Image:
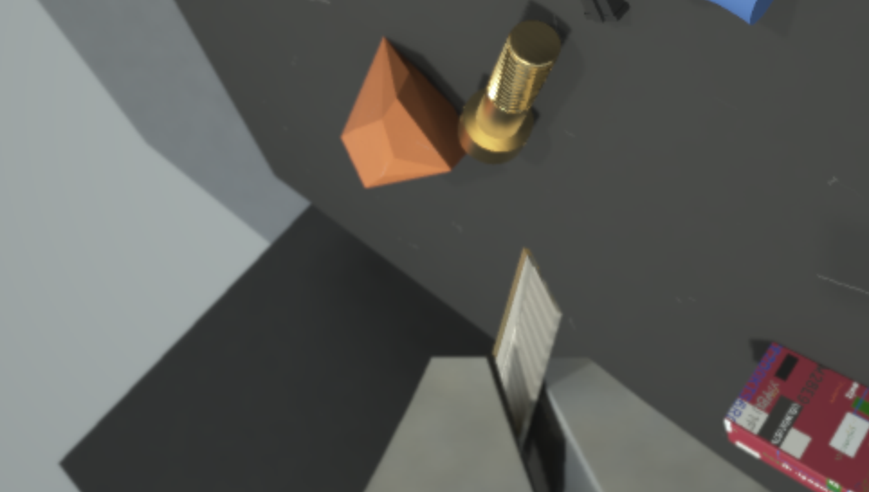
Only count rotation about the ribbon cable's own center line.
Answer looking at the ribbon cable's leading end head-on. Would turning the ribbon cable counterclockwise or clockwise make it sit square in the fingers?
Clockwise
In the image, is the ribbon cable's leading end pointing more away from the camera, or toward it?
Away
